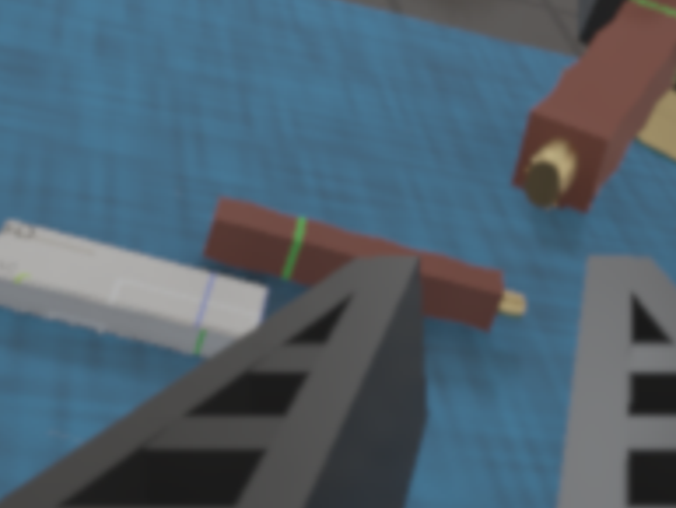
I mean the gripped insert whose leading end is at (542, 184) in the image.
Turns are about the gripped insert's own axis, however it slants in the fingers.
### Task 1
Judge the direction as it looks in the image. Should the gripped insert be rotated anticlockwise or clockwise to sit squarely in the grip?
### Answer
clockwise
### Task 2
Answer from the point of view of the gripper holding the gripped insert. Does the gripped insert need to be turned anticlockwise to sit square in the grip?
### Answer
yes
